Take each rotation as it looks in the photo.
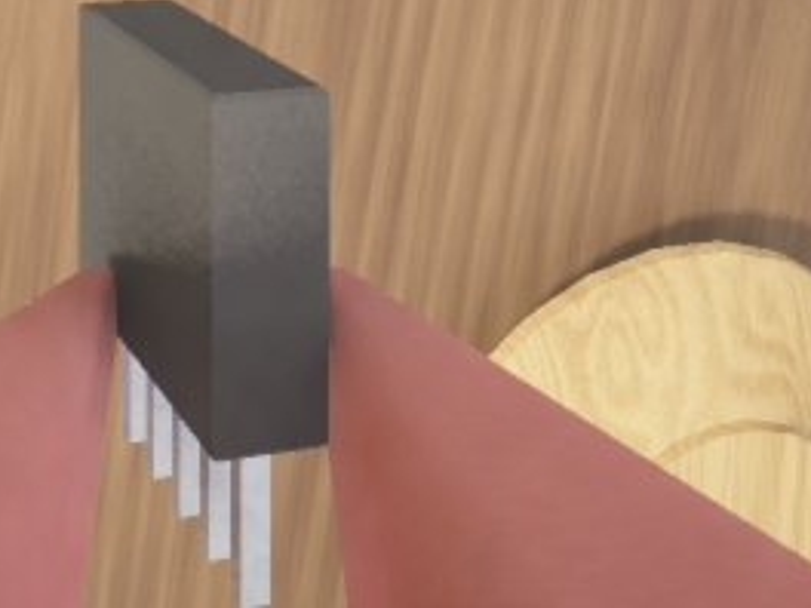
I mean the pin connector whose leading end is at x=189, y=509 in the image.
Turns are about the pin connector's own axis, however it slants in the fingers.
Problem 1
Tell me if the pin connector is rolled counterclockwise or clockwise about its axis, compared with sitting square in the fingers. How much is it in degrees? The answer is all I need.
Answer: 18 degrees counterclockwise

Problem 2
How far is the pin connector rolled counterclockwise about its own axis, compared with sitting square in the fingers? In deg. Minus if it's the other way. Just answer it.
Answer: 18
